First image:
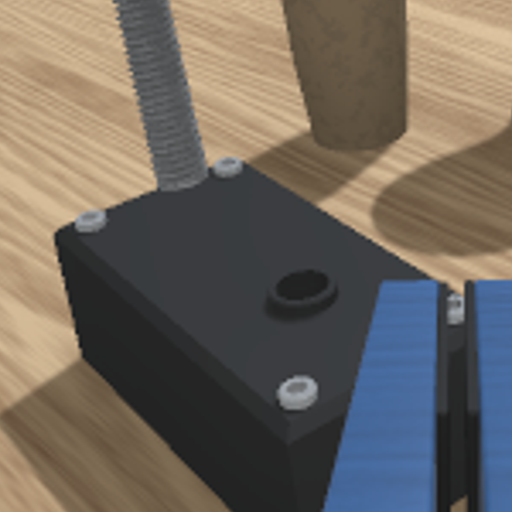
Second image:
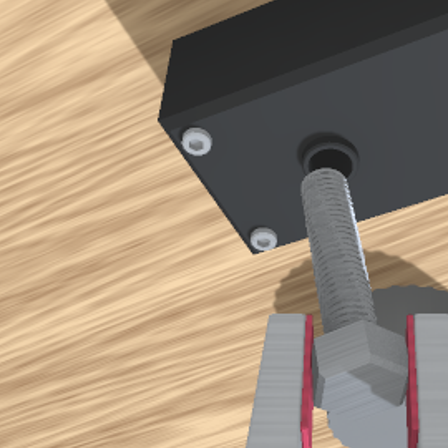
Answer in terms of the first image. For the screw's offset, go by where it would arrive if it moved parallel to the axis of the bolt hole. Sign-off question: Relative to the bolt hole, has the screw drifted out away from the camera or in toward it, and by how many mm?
In toward the camera, 1 mm

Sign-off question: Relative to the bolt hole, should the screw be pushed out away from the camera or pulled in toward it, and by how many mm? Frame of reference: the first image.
Out away from the camera, 1 mm

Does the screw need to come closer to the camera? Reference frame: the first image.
No.

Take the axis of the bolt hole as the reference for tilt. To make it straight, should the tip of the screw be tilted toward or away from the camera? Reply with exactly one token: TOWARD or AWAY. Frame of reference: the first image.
AWAY

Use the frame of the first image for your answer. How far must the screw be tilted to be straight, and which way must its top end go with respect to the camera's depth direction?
7 degrees, top end toward the camera

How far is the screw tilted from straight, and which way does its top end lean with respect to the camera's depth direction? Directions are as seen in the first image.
7 degrees, top end away from the camera

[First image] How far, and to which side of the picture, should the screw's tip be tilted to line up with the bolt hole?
2° to the left

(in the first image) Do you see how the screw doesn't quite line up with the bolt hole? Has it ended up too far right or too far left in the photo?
It's ended up too far left.

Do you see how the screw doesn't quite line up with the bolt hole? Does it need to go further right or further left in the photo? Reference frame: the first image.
It needs to go further right.

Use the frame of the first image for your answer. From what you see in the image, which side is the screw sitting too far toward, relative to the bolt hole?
The left
